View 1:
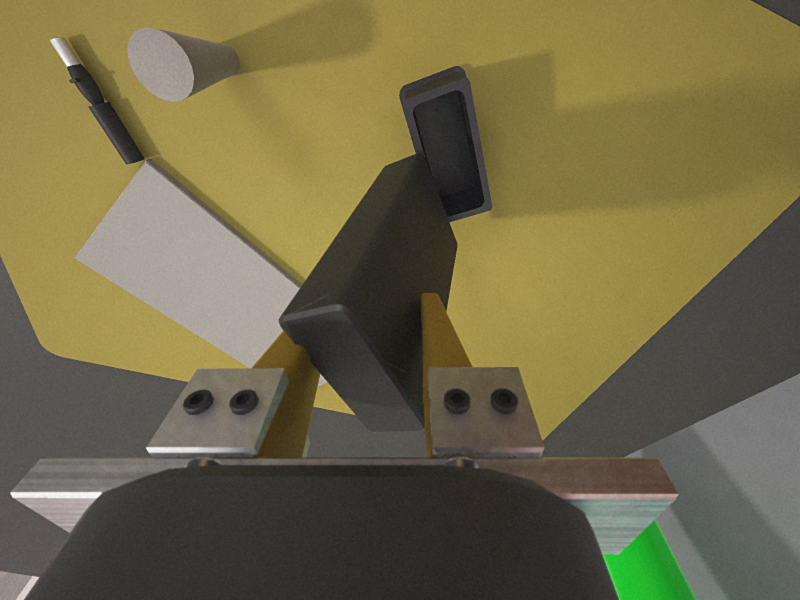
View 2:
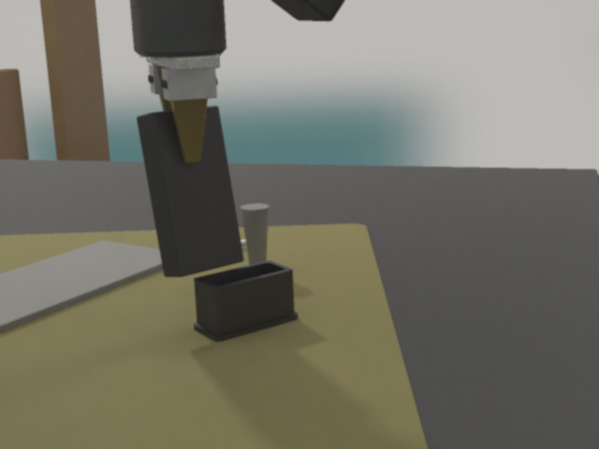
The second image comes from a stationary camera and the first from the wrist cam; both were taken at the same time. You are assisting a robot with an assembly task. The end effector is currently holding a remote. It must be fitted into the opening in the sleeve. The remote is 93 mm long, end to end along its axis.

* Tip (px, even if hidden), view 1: (422, 209)
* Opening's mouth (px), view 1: (451, 160)
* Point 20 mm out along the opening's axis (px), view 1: (456, 175)
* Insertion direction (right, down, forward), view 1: [0.01, -0.60, 0.80]
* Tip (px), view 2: (204, 269)
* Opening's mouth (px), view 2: (243, 273)
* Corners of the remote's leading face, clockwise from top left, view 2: (164, 277), (227, 261), (244, 261), (180, 277)
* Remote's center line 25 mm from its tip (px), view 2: (197, 227)
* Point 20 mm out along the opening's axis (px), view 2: (241, 240)
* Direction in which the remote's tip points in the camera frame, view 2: [0.16, 0.98, 0.08]
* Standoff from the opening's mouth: 2.2 mm
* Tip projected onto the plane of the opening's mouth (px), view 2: (205, 272)
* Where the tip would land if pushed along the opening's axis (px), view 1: (422, 207)
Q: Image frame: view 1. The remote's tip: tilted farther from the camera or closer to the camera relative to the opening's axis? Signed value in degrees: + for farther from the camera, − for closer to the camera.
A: -1
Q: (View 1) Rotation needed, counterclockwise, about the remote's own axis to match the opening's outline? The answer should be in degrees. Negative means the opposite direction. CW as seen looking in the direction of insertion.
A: -6
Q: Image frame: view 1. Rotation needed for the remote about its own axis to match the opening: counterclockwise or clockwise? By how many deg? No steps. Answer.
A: 6° clockwise
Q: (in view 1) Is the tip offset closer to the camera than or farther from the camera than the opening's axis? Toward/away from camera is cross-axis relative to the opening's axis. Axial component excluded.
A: Farther
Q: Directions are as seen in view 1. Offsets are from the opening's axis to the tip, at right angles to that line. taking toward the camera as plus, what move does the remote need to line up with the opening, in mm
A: +17.3 mm
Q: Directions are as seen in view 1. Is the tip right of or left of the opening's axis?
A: Left
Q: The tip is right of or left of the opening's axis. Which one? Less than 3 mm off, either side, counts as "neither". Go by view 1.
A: Left
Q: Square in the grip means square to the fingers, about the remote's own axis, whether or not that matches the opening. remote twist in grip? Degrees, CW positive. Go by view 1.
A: -23°
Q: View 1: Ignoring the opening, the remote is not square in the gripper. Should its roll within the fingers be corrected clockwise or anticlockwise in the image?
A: Clockwise
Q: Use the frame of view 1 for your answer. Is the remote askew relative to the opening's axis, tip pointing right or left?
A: Right
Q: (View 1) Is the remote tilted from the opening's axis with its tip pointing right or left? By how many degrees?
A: 12° right
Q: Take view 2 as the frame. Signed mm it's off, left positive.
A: 22.2 mm
